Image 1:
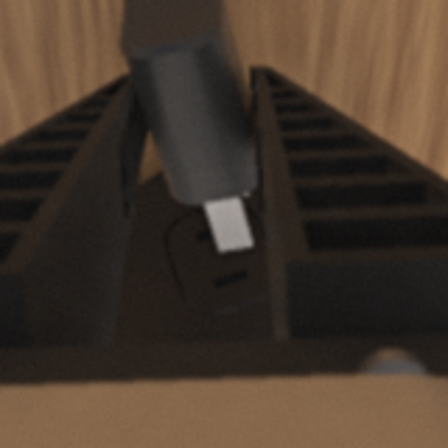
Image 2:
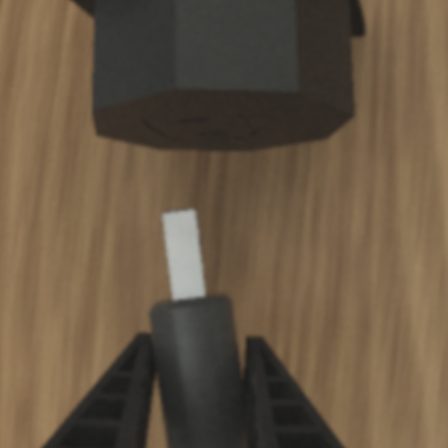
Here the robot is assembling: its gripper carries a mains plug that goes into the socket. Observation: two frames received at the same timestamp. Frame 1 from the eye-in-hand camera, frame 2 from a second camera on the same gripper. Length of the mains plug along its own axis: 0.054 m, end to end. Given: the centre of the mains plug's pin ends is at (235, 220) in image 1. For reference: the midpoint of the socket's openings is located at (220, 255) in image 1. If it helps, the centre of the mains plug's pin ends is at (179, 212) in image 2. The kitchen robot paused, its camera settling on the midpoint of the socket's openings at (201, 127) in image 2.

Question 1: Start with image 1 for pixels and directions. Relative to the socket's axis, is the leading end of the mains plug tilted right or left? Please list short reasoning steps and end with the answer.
Leading end at (235, 220)
50 mm back along its center line: (174, 20)
If it were straight, that would be at (207, 25)
The difference has a component of 32.0 px left
At about 6.04 px/mm, that's 32.0 / 6.04 = 5.3 mm
Its rear end leans asin(5.3 / 50) = 6° that way, so its leading end points right
So: right

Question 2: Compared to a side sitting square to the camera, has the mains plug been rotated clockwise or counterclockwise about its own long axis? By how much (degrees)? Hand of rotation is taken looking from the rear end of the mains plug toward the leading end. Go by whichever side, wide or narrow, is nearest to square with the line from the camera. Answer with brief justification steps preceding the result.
Across its leading end, its midline runs from (219, 222) to (250, 217)
Square to the camera, that would run from (219, 225) to (250, 215)
So it's rolled about 11° clockwise
So: 11 degrees clockwise

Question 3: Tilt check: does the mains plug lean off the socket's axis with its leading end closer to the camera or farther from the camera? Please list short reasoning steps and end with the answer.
If it were straight, the mains plug would be seen about 38° from end-on
It's seen about 42° from end-on
Its rear end leans 42 - 38 = 4° farther from the camera, so its leading end points closer to the camera
So: closer

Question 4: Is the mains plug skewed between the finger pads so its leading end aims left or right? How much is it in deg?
9 degrees right

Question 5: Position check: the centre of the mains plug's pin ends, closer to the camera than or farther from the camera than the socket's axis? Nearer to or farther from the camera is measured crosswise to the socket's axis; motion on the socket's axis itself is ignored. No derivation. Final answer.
closer

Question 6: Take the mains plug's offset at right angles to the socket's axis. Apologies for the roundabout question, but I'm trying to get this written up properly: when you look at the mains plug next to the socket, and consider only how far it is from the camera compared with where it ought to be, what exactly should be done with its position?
Move it farther from the camera

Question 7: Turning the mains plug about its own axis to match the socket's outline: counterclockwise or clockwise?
counterclockwise

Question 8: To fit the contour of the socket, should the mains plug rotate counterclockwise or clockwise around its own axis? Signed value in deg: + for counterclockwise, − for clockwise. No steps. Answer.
16
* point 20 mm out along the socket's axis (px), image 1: (210, 194)
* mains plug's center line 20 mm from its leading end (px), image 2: (191, 308)
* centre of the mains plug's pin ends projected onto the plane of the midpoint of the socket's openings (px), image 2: (179, 119)
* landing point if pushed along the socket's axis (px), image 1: (243, 280)

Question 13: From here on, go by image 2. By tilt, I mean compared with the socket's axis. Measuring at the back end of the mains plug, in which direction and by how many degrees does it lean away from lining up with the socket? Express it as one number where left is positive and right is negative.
-6°

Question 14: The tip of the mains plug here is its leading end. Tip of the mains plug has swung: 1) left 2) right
1

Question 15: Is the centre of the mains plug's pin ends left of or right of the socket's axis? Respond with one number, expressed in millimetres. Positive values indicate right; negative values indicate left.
-4.7

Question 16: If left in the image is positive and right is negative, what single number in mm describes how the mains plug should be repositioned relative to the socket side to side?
-4.7 mm
